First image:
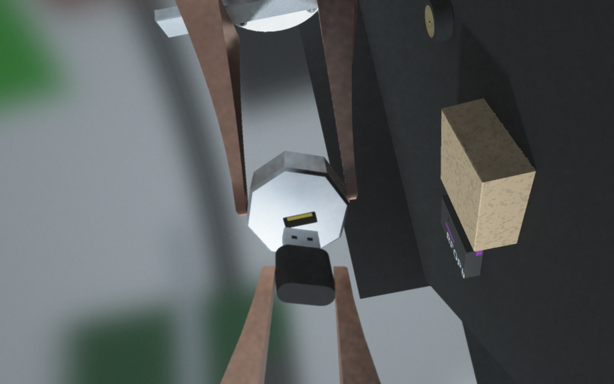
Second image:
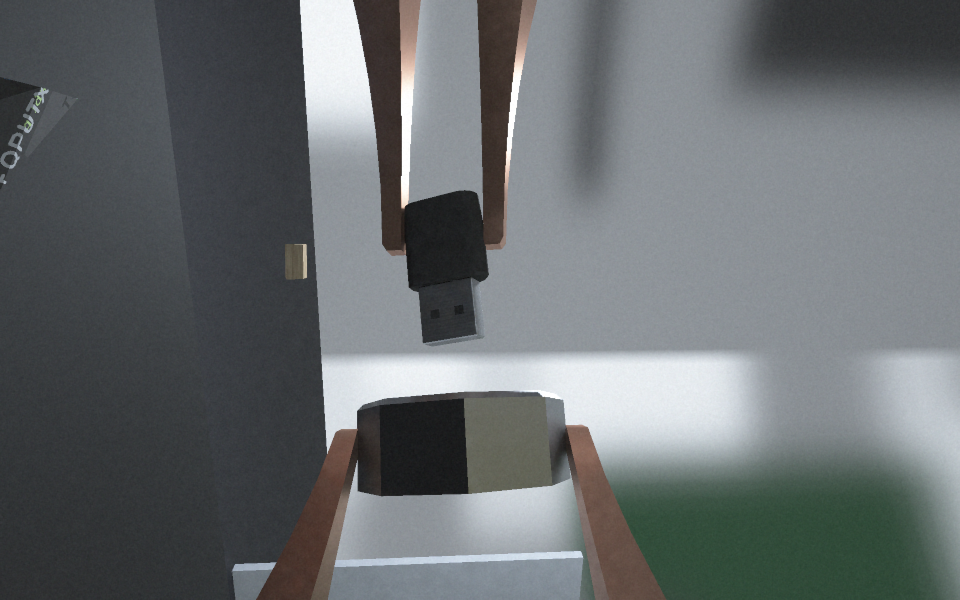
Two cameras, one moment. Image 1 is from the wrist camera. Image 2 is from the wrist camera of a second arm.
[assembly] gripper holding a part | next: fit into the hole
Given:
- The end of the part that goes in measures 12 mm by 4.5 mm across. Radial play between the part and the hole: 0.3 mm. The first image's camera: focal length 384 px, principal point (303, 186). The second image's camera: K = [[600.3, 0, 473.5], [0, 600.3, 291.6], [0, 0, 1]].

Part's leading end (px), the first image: (299, 234)
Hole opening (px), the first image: (300, 220)
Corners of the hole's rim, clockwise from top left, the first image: (282, 217), (315, 211), (317, 222), (285, 228)
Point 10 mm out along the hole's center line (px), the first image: (300, 235)
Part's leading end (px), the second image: (454, 341)
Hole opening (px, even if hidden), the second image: (457, 400)
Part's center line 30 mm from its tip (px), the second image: (440, 202)
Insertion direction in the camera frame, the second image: [0.06, 0.97, -0.24]
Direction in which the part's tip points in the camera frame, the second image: [0.10, 0.97, -0.24]
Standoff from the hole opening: 12 mm
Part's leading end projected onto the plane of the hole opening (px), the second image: (456, 399)
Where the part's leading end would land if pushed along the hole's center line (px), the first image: (299, 216)

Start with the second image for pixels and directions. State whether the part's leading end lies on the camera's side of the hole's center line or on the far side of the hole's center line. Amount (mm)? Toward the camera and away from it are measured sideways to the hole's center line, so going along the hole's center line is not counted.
Camera's side, 2 mm

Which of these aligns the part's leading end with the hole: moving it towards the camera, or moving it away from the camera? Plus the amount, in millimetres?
Away, 2 mm

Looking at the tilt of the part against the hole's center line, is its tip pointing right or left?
Right

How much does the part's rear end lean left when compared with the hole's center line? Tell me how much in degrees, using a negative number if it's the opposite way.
3

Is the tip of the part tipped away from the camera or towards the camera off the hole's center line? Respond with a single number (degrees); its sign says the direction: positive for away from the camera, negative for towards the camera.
0

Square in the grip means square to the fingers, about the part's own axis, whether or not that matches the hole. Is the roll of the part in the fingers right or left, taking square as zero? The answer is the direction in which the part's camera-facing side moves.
Left

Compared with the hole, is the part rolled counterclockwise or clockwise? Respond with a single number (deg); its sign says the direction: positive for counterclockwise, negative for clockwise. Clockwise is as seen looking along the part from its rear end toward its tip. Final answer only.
-24

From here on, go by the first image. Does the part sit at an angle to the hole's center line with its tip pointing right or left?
Left

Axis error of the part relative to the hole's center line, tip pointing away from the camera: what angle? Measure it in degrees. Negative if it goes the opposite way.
1

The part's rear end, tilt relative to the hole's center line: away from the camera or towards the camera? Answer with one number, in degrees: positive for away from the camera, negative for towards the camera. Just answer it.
-1
